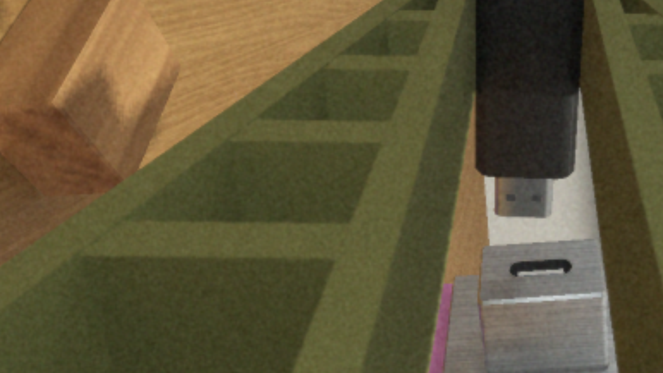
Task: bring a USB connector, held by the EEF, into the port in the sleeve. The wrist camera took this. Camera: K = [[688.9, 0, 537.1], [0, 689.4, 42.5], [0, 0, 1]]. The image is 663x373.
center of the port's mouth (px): (540, 268)
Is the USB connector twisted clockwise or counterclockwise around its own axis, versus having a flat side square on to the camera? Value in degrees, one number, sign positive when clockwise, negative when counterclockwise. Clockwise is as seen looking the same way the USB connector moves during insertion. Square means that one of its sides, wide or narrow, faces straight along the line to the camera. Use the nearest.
0
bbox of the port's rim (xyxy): [509, 259, 571, 277]
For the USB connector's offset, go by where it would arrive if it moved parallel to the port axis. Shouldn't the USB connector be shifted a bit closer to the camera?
Yes
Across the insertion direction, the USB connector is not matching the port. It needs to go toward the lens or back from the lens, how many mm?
Toward the lens, 2.5 mm.
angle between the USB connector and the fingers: 95°
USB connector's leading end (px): (523, 213)
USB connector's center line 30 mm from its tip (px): (529, 11)
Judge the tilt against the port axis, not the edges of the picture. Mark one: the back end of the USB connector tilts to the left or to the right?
right
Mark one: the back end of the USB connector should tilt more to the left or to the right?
left
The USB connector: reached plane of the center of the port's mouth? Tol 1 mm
no
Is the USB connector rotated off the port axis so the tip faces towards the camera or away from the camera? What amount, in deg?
towards, 5°
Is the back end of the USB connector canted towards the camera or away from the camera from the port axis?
away
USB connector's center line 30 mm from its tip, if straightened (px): (507, 18)
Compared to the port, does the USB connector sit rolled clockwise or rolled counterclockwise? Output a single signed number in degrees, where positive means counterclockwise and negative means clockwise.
-1
